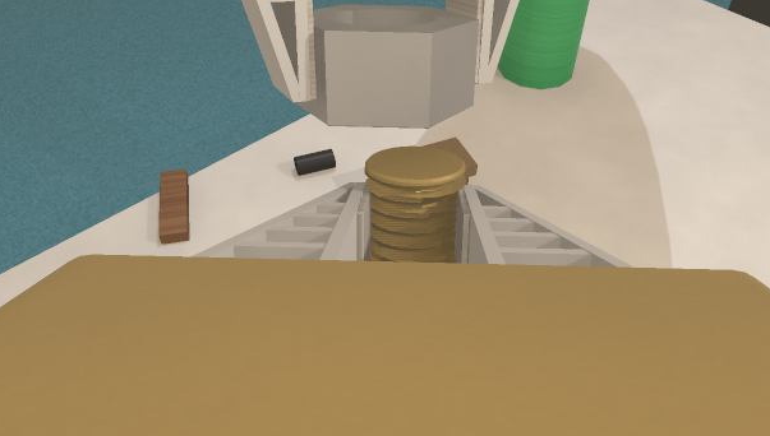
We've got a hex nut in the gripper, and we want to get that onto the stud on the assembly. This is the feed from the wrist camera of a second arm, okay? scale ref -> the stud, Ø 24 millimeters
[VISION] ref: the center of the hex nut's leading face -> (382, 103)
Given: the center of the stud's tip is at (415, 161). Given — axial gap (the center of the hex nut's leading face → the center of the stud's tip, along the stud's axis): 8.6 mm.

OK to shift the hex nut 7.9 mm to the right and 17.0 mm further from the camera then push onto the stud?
No. That move goes the wrong way. Shift the hex nut 7.9 mm to the right and 17.0 mm nearer to the camera. Then push it straight on.
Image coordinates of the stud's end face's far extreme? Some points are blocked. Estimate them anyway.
(414, 146)
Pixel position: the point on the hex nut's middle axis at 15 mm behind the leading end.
(382, 41)
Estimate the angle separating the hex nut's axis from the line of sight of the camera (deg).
75 deg
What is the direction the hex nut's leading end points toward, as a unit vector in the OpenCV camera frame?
[-0.02, 0.89, 0.46]
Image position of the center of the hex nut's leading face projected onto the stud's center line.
(416, 125)
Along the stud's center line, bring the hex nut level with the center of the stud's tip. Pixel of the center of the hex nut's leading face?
(382, 137)
